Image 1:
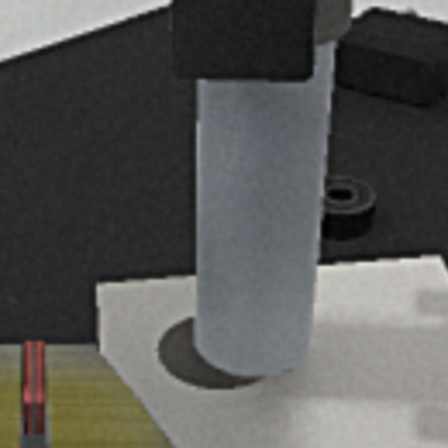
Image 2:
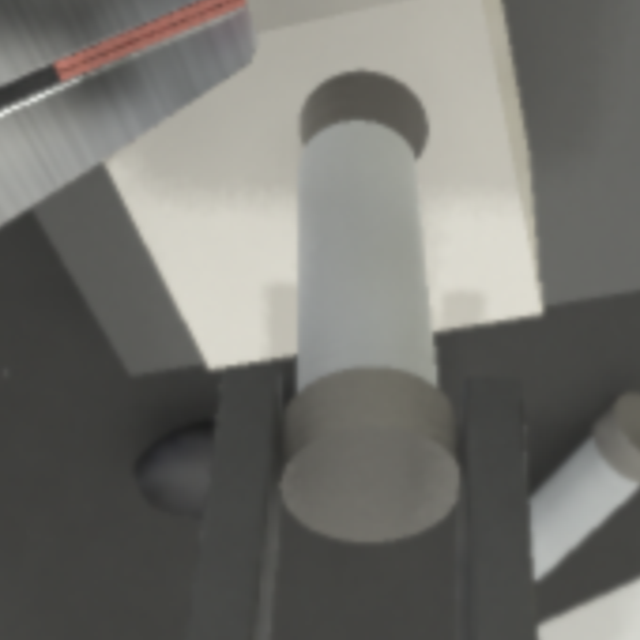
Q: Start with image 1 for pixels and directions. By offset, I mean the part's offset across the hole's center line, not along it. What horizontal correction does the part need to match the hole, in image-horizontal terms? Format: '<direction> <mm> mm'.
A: left 4.8 mm
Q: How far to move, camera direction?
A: 1.1 mm away from the camera.
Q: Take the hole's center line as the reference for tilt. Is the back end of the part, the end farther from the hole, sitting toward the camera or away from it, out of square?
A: Away from it
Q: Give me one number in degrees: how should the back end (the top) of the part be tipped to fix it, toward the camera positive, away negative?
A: +3.5°
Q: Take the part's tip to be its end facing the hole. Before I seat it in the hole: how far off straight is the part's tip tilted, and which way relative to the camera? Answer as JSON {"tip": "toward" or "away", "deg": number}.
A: {"tip": "toward", "deg": 3.5}
